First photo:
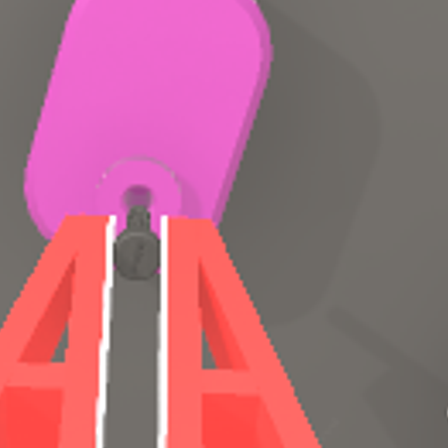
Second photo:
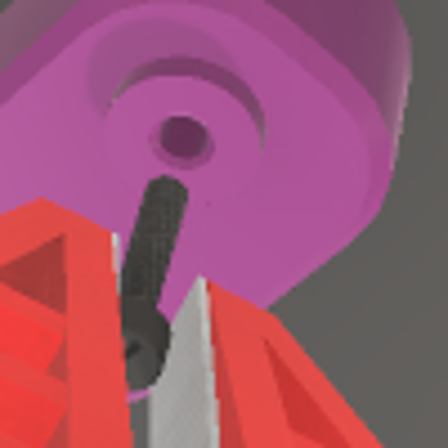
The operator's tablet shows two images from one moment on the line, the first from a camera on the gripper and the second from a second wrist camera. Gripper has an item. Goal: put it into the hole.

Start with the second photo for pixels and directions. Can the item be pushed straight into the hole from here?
Yes. It's lined up and straight, so slide it straight in.
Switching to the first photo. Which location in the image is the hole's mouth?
(138, 201)
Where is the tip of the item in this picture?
(138, 215)
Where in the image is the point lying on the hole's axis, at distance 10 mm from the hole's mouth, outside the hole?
(138, 222)
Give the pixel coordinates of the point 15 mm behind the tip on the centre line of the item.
(137, 250)
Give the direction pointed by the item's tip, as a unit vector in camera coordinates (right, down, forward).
[0.01, -0.34, 0.94]
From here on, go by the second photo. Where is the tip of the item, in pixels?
(167, 192)
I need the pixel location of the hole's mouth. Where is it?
(181, 141)
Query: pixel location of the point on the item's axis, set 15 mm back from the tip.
(126, 332)
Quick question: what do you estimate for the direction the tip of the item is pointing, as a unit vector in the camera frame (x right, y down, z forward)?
[0.18, -0.51, 0.84]
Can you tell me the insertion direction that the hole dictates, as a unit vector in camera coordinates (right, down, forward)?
[0.18, -0.51, 0.84]
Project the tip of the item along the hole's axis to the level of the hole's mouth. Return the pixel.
(182, 139)
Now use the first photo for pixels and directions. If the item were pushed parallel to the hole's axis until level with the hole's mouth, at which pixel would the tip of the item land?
(138, 203)
